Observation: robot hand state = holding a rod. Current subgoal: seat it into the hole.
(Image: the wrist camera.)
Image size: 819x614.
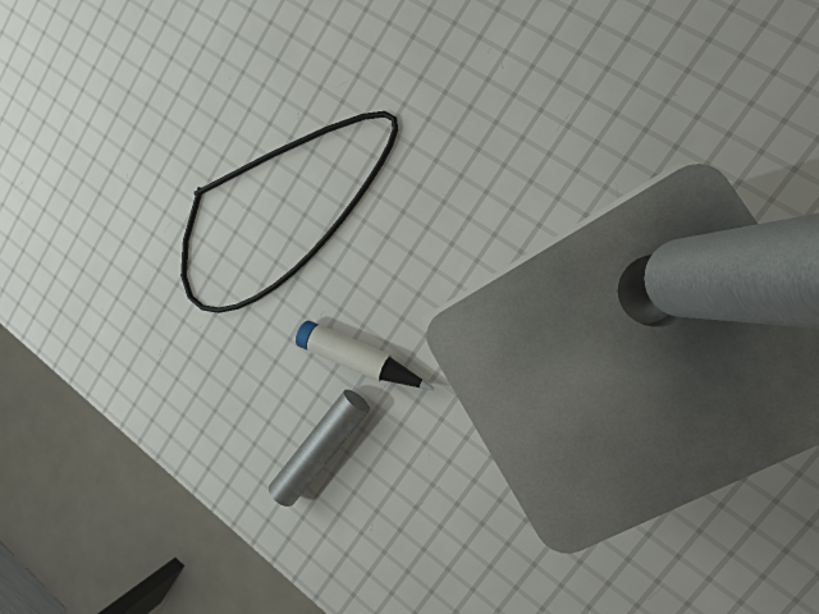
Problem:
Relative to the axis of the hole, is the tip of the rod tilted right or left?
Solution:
left
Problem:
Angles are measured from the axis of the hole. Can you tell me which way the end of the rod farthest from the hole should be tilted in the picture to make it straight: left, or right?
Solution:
Left
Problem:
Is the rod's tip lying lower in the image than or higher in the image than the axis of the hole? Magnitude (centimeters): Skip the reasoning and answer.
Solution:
higher, 0.30 cm
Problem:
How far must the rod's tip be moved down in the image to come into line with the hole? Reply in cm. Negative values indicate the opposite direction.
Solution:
0.30
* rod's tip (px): [683, 277]
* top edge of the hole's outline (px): [657, 253]
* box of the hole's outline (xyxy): [617, 254, 697, 326]
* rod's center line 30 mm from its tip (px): [774, 273]
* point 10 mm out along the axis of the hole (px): [666, 290]
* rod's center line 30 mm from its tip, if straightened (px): [728, 272]
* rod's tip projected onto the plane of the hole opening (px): [672, 279]
